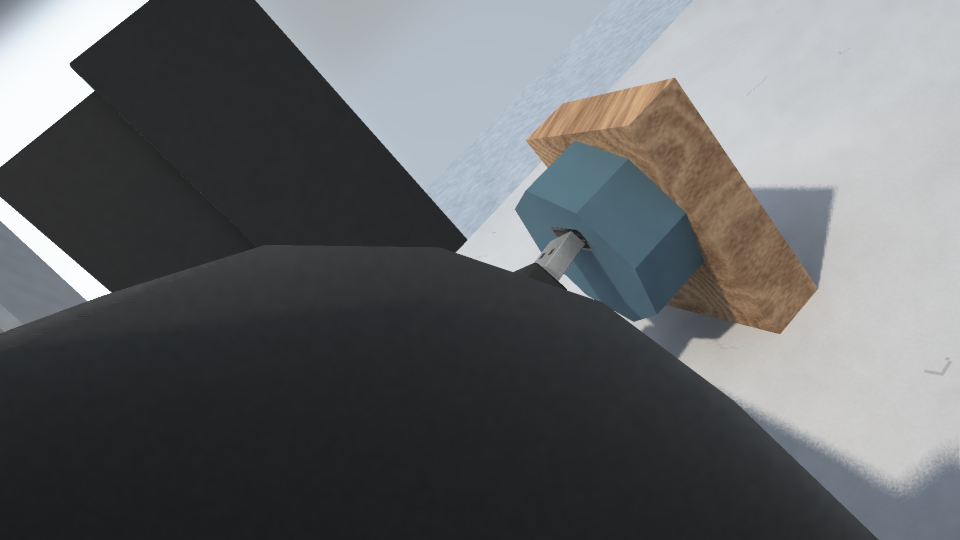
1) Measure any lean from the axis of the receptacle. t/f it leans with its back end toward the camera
true

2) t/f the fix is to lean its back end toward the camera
false

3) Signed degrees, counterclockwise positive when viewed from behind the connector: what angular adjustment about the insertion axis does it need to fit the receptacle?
-13

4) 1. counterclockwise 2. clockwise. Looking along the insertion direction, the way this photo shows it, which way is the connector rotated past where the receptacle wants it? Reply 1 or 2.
1

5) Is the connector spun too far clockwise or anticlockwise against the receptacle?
anticlockwise

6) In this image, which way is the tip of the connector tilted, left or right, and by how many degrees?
Left, 6 degrees

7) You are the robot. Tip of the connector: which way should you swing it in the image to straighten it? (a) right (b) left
a

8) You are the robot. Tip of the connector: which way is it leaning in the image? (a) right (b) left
b
